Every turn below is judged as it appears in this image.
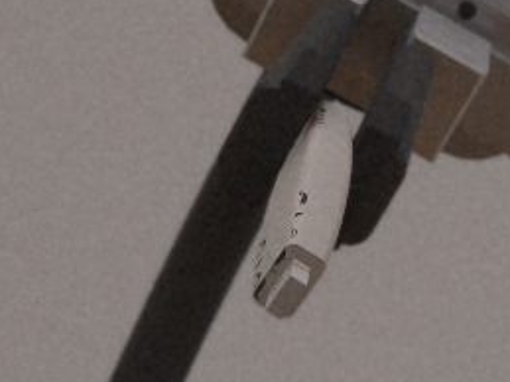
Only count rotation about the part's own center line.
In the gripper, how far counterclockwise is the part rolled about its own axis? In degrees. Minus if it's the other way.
-5
